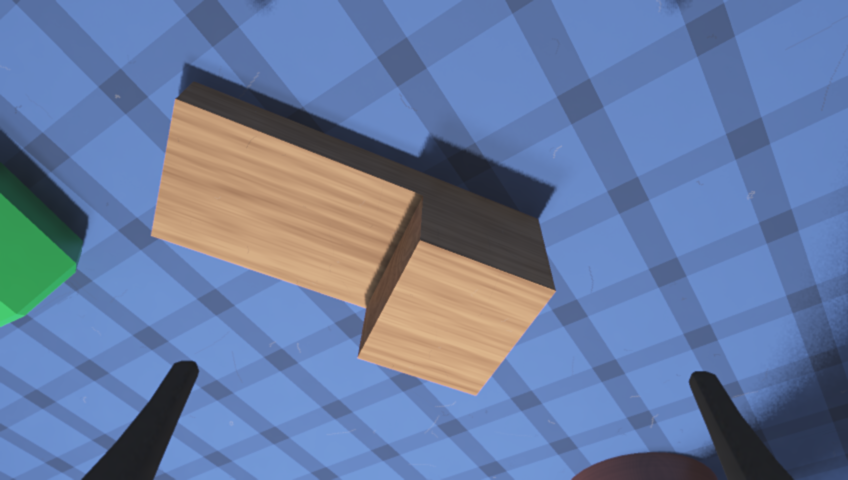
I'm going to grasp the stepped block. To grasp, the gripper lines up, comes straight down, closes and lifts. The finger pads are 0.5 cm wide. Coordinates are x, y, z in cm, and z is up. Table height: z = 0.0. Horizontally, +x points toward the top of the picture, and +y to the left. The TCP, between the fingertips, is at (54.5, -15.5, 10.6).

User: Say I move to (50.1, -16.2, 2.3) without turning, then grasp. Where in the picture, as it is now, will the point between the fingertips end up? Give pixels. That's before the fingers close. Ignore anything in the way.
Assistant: (458, 277)

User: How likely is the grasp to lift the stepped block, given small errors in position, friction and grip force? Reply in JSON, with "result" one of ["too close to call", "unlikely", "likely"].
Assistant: {"result": "likely"}

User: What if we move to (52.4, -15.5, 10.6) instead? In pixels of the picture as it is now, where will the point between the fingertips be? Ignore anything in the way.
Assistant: (438, 435)

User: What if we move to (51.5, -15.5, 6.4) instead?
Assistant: (440, 328)

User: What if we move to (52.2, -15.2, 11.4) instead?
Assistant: (424, 470)

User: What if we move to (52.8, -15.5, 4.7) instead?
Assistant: (441, 258)

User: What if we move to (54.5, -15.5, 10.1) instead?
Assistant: (440, 353)

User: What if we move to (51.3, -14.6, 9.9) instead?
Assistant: (403, 434)

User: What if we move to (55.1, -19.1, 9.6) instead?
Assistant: (615, 319)
